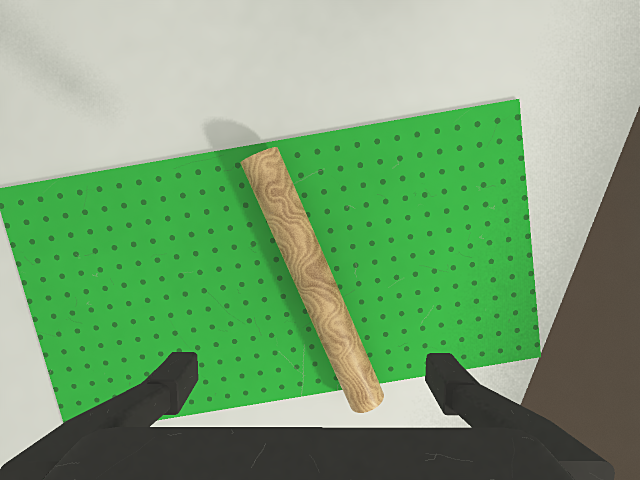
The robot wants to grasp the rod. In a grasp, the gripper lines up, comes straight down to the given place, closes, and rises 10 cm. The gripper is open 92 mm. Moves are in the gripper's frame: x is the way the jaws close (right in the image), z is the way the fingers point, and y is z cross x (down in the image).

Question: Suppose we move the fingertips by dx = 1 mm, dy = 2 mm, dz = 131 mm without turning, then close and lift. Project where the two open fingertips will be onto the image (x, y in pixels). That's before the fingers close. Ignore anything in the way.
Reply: [253, 285] and [376, 285]

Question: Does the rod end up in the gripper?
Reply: No

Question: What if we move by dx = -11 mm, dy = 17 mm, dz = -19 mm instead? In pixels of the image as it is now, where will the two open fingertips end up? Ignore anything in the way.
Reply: [153, 434] and [407, 435]

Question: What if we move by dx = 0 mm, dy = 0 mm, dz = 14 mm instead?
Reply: [208, 351] and [415, 351]

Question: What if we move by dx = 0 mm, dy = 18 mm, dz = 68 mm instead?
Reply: [234, 339] and [390, 340]
